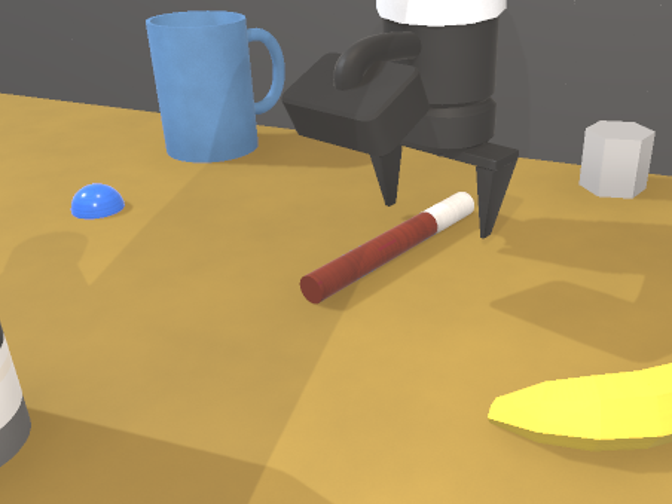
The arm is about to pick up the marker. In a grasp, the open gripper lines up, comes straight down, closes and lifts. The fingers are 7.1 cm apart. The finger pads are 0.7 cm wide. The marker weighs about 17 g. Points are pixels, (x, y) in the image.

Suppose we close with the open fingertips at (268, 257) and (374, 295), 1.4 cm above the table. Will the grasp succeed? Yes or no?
No
